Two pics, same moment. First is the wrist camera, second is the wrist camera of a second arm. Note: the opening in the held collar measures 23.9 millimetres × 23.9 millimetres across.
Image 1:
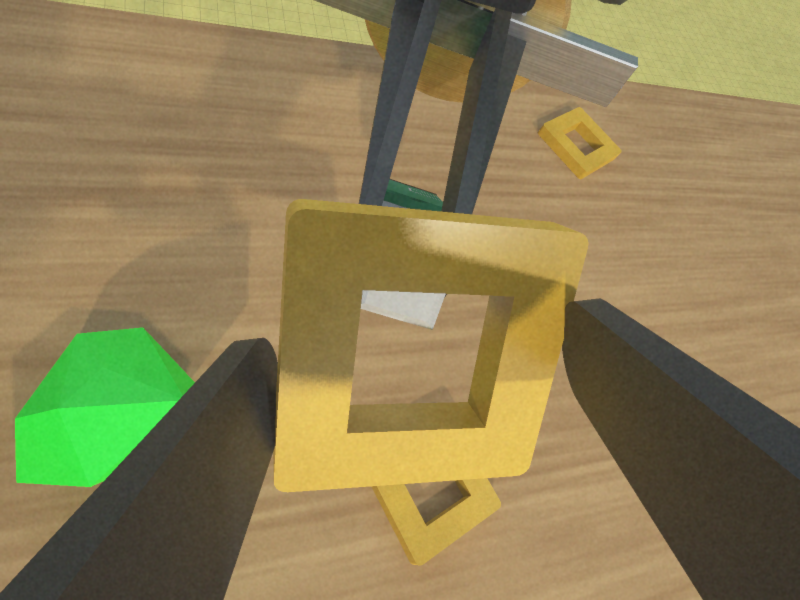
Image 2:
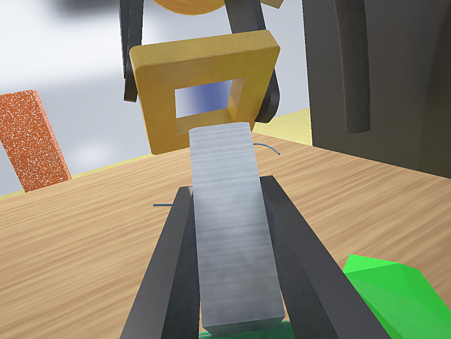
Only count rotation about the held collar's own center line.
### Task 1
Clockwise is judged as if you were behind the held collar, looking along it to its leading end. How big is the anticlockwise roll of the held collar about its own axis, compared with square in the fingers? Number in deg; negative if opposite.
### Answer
-15
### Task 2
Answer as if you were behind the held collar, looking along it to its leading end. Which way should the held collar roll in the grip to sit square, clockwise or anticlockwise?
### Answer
anticlockwise
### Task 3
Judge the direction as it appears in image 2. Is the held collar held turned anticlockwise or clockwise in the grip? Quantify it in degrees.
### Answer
anticlockwise, 15°
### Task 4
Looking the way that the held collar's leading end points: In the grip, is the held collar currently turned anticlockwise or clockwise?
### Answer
clockwise
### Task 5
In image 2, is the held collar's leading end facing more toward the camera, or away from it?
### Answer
toward
